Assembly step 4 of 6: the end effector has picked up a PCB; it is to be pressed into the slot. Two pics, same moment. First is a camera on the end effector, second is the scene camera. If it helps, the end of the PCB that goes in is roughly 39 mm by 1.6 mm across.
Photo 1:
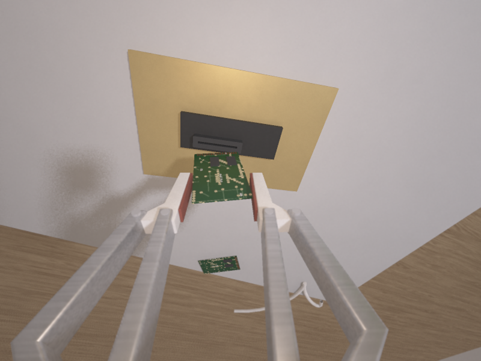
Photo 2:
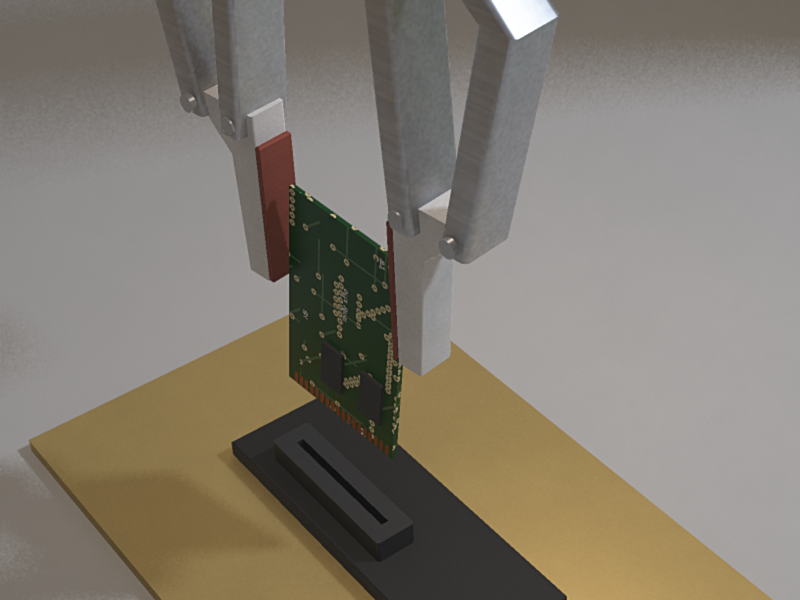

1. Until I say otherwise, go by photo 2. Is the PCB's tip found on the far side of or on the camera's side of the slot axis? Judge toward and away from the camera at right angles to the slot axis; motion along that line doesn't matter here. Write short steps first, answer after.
Photo 2: leading end at [341, 415], slot at [341, 480]
Photo 1: leading end at [216, 153], slot at [217, 145]
Let g be the gap along the axis, d the offset away from photo 2's camera, and s the offset to the right in photo 2
s ≈ 1.5 mm
In photo 2 it looks 16.6 mm out along the axis: 0.71 g + 0.71 d = 16.6
In photo 1 it looks 0.0 mm across the axis (right is positive): -0.87 d + 0.5 s = 0.0
Solving: g = 22.5 mm, d = 0.9 mm
Final answer: far side
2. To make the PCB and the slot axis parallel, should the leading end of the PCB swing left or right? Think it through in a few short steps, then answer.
Leading end at [341, 415]
50 mm back along its center line: [346, 275]
If it were straight, that would be at [328, 262]
The difference has a component of 16.1 px right
At about 4.2 px/mm, that's 16.1 / 4.2 = 3.8 mm
Its tail end leans asin(3.8 / 50) = 4° that way, so its leading end points left
Final answer: right
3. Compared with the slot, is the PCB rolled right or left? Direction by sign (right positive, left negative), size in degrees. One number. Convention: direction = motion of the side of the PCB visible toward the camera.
8
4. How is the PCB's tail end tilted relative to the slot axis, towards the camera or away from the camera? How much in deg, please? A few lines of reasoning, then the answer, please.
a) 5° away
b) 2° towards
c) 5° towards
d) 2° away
If it were straight, the PCB would be seen about 47° from end-on
It's seen about 42° from end-on
Its tail end leans 47 - 42 = 5° towards the camera, so its leading end points away from the camera
Final answer: c
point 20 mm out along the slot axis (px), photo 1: [216, 153]
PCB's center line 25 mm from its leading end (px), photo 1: [218, 167]
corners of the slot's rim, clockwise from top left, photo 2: [296, 442], [303, 438], [388, 520], [381, 524]
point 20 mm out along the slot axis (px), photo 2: [336, 425]
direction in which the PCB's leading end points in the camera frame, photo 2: [-0.05, 0.72, 0.70]
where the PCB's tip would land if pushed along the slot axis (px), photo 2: [346, 477]
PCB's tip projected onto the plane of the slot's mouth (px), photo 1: [217, 143]
